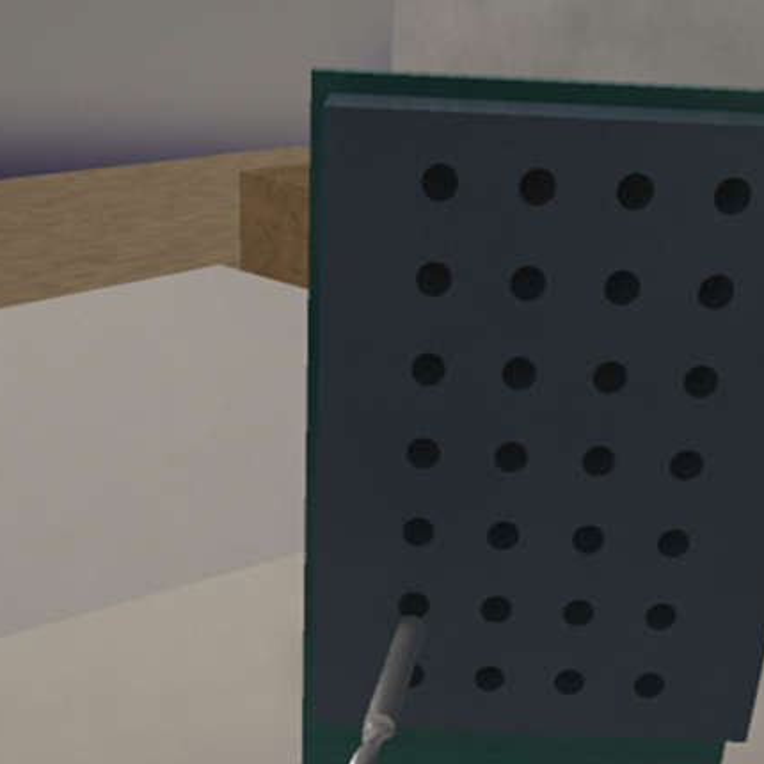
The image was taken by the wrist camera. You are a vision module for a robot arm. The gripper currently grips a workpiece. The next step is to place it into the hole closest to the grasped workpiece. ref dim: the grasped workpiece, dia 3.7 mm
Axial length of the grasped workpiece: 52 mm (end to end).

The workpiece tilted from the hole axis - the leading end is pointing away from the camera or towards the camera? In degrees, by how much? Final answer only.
0°
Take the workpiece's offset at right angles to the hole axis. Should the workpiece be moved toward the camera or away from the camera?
toward the camera
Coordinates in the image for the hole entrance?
(413, 605)
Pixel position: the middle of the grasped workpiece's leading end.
(412, 626)
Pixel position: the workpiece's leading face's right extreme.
(426, 627)
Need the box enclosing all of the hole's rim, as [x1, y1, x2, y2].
[398, 592, 429, 619]
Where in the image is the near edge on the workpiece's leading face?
(412, 614)
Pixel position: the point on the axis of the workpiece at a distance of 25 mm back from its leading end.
(376, 735)
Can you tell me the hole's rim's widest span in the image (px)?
31 px
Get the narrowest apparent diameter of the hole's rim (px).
27 px
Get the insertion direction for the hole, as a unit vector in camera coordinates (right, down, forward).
[0.01, -0.43, 0.90]
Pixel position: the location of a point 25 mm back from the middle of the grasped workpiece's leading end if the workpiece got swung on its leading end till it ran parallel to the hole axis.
(414, 736)
